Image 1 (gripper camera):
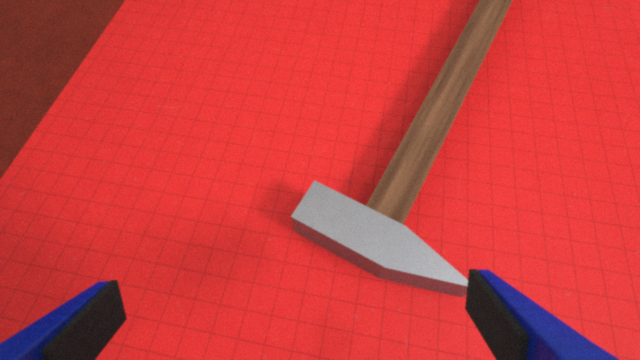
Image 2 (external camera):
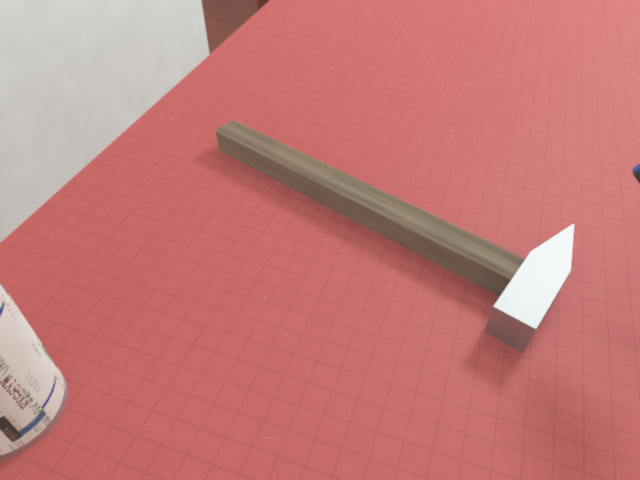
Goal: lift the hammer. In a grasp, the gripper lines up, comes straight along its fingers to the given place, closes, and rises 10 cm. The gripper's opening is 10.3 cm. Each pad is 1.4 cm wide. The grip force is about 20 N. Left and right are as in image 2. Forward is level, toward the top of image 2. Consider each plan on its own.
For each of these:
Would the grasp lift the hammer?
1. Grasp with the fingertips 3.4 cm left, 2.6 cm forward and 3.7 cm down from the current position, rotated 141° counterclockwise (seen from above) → No
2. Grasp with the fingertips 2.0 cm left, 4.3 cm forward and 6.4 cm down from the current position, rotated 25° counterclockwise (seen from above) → Yes
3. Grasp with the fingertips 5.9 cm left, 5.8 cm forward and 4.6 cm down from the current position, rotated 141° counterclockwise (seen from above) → No
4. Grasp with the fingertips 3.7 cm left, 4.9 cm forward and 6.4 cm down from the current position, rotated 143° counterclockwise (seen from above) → Yes
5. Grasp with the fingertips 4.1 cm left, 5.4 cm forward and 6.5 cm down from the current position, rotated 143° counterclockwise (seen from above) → Yes
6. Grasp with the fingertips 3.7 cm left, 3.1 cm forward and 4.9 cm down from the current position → No
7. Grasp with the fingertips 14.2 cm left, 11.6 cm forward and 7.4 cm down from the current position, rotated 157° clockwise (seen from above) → No
